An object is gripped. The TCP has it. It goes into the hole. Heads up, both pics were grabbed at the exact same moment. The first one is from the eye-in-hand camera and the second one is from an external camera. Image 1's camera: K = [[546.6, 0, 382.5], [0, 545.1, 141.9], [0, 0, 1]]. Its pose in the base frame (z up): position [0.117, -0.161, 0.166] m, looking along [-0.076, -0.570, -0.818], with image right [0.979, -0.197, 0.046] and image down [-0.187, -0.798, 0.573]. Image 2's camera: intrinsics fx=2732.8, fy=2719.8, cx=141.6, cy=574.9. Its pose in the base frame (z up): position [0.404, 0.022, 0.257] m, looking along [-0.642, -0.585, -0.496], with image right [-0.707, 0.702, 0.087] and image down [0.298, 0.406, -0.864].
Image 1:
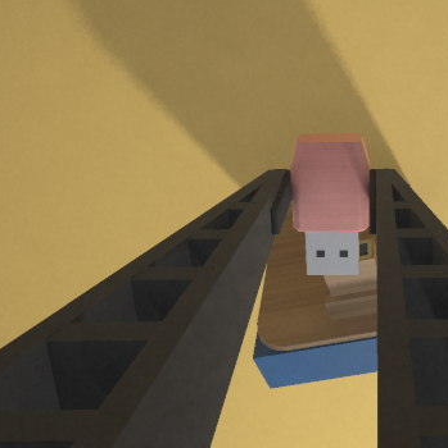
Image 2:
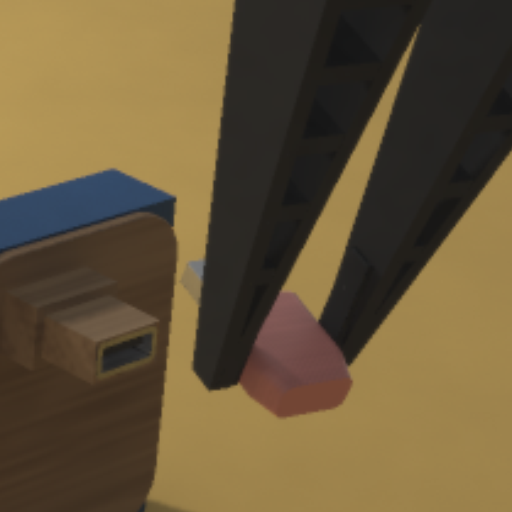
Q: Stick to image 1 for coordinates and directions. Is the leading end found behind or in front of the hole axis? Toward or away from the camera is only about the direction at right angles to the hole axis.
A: in front

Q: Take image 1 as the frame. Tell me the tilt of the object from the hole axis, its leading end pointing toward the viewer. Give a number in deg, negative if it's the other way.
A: 15

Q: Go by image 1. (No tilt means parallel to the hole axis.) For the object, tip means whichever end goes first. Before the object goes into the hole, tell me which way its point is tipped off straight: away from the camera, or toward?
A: Toward

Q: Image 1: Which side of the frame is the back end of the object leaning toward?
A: Right

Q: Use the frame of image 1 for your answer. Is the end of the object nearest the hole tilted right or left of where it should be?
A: left
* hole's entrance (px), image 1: (347, 252)
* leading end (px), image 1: (333, 270)
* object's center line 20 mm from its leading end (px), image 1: (331, 191)
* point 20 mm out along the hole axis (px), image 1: (329, 201)
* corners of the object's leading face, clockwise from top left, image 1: (309, 265), (359, 265), (358, 275), (306, 275)
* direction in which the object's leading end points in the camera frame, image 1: [0.00, 0.96, 0.29]
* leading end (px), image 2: (212, 266)
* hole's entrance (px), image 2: (126, 352)
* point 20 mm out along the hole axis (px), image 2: (209, 394)
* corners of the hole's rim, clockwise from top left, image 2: (102, 348), (152, 331), (150, 356), (100, 373)
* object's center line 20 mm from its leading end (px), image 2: (274, 346)
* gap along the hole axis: 19.0 mm
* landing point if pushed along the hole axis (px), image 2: (132, 228)
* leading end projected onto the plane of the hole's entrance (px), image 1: (352, 320)
